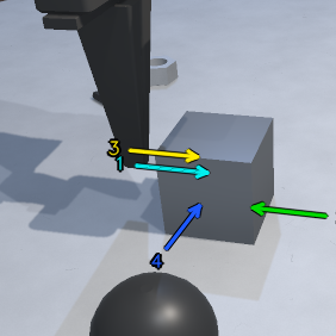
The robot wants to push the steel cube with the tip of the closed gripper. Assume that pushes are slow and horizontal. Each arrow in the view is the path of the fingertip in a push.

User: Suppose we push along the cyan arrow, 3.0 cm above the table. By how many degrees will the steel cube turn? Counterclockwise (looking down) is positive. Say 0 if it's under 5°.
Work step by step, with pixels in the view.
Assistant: The push goes from (136, 165) to (206, 172).
In the view, it goes mostly right.
The center of mass is at (219, 175).
The push's line passes through the center of mass.
Pushing right, through the center of mass, slides it with almost no turn.
Answer: 0
